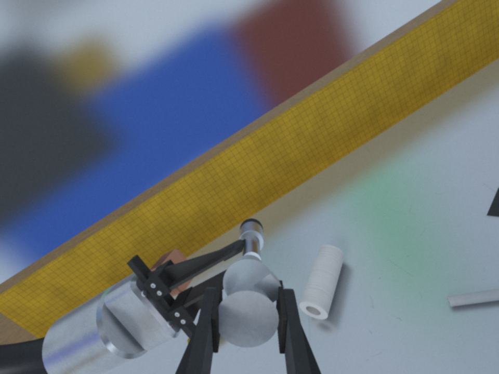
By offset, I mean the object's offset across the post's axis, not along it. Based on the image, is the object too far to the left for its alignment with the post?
Yes
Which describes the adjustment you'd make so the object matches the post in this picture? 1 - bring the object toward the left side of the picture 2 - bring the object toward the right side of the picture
2
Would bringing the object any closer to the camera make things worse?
Yes
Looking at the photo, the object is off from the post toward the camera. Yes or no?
Yes
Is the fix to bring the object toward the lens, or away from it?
Away from the lens, 7.8 mm.
